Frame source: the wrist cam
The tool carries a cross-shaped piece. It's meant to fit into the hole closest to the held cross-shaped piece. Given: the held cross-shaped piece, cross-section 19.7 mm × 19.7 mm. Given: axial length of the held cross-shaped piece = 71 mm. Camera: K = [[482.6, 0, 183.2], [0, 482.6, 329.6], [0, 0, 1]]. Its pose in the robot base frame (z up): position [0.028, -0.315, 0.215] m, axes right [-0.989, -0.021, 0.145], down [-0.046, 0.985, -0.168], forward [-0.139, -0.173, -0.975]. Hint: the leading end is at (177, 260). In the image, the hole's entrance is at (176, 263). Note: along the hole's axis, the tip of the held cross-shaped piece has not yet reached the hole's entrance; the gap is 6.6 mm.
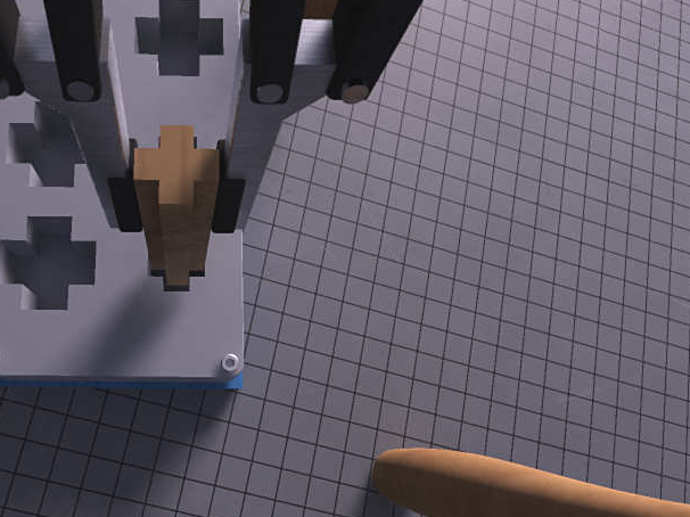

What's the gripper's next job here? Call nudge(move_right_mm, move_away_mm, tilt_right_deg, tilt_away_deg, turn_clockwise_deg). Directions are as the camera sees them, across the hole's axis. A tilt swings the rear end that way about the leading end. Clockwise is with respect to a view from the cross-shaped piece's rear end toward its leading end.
nudge(-0.7, 0.7, 0, 0, 0)

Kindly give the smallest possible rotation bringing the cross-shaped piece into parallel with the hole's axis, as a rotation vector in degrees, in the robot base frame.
[0, 0, 0]

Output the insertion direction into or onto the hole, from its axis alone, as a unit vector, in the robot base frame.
[-0.14, 0.00, -0.99]

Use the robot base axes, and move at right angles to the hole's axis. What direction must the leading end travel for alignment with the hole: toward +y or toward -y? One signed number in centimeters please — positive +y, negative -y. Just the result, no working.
-0.07

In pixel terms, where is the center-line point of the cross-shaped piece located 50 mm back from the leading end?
(177, 203)

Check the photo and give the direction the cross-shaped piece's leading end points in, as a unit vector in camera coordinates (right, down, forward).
[-0.01, 0.17, 0.99]

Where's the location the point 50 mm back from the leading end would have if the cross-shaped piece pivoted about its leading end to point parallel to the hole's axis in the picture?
(177, 203)

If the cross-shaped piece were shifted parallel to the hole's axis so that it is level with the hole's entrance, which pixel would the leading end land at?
(178, 265)
